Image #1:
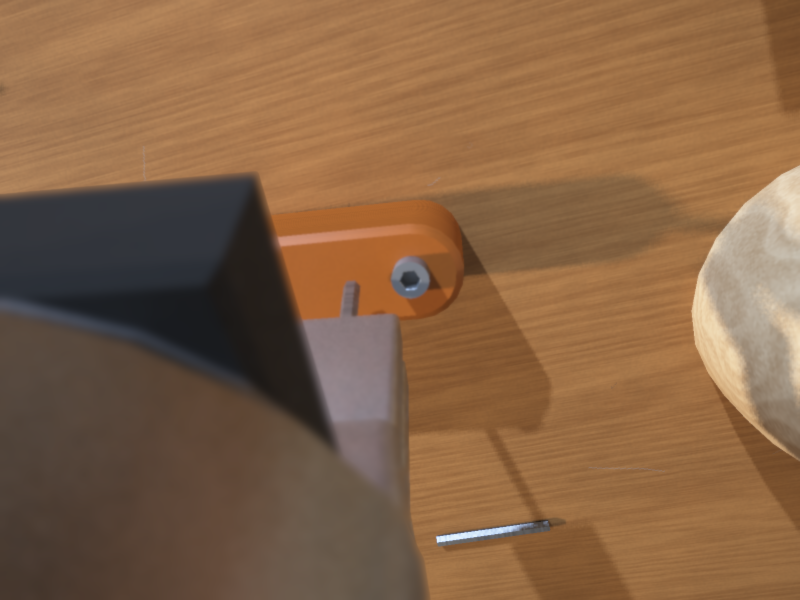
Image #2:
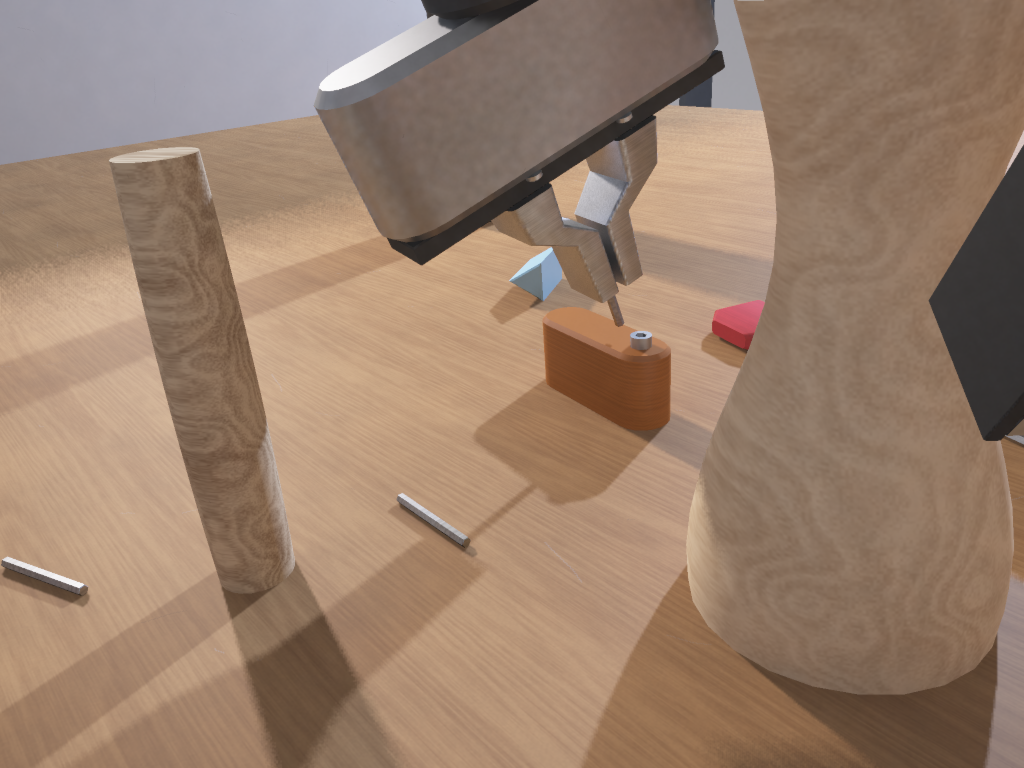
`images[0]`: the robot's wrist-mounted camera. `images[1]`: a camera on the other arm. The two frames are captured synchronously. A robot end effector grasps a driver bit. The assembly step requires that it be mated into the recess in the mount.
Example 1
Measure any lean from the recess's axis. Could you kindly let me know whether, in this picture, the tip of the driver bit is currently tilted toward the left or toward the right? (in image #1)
The tip is tilted toward the left.

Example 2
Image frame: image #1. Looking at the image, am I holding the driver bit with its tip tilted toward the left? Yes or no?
Yes

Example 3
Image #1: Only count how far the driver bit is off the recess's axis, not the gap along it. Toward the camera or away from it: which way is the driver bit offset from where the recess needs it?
Away

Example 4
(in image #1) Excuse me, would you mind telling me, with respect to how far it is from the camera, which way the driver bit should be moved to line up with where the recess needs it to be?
Nearer the camera

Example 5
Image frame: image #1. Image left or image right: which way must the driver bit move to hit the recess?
Image right

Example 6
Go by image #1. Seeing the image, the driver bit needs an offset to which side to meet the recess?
The right

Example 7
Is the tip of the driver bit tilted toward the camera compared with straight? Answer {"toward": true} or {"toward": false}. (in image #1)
{"toward": true}

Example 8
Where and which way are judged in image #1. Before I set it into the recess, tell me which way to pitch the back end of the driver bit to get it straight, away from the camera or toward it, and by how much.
Toward the camera by 18°
